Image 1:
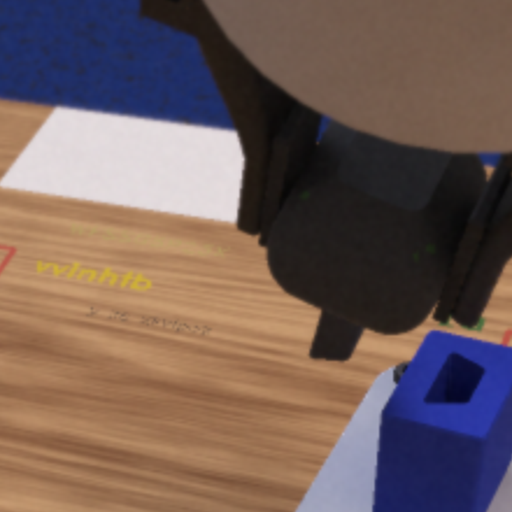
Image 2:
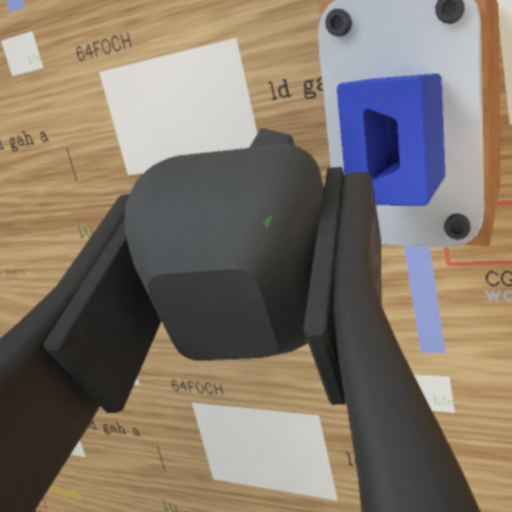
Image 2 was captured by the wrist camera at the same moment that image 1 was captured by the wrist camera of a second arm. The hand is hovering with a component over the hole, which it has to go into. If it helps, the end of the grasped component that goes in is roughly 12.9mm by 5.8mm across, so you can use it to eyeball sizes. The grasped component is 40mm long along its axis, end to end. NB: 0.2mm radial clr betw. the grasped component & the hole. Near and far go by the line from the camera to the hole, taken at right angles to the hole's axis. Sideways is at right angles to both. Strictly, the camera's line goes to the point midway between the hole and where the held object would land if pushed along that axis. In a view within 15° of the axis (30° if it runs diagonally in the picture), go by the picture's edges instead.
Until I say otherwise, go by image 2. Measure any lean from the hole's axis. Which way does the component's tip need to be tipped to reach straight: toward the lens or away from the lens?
Toward the lens, by 7°.
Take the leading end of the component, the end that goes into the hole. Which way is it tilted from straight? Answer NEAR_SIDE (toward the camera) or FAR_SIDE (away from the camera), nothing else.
FAR_SIDE
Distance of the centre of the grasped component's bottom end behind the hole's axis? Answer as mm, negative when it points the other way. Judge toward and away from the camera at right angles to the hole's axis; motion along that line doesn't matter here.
+17.0
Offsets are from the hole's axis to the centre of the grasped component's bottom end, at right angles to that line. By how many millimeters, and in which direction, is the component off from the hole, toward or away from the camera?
17.0 mm away from the camera
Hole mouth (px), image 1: (456, 381)
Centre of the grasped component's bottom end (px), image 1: (341, 333)
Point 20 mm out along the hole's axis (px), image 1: (471, 265)
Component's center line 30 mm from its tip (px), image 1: (381, 206)
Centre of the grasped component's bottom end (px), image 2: (282, 157)
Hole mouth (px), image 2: (382, 145)
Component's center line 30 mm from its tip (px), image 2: (238, 262)
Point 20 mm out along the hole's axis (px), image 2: (342, 169)
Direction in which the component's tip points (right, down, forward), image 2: [0.06, -0.50, 0.86]
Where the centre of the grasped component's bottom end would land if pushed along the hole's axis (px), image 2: (293, 152)
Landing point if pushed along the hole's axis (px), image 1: (339, 357)
